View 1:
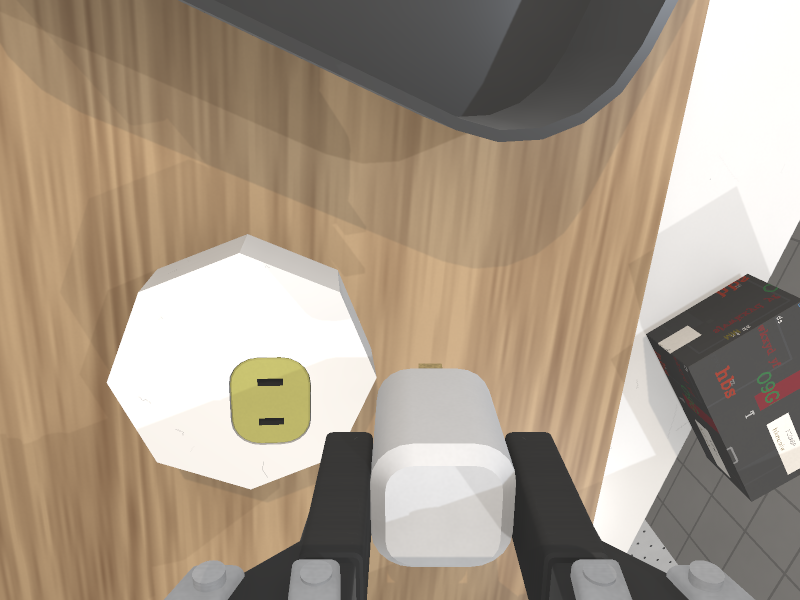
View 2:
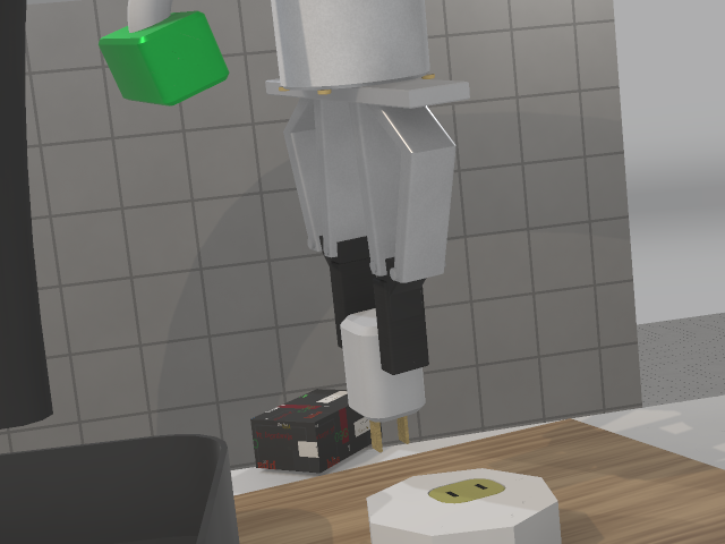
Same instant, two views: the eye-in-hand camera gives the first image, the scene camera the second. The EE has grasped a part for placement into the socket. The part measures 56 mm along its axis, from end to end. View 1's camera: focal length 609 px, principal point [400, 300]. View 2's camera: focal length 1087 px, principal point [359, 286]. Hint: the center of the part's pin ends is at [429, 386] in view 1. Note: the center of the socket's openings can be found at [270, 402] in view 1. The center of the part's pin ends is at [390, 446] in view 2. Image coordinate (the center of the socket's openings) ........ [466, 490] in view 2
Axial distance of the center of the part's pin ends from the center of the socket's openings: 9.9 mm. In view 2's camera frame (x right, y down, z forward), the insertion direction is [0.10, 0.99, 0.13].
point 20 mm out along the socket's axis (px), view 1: [265, 441]
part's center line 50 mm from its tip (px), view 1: [441, 496]
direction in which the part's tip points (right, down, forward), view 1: [0.00, -0.30, 0.96]
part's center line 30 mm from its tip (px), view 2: [384, 378]
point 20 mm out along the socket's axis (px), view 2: [461, 439]
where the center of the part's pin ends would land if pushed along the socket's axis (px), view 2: [393, 469]
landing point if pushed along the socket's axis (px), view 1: [423, 370]

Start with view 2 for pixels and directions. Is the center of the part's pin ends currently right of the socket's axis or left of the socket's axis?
left

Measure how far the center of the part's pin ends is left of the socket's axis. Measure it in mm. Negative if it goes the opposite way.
+28

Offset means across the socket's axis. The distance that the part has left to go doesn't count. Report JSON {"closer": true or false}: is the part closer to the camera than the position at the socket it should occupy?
{"closer": false}

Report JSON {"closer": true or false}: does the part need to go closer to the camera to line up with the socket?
{"closer": true}

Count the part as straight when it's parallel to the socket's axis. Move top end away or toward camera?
away
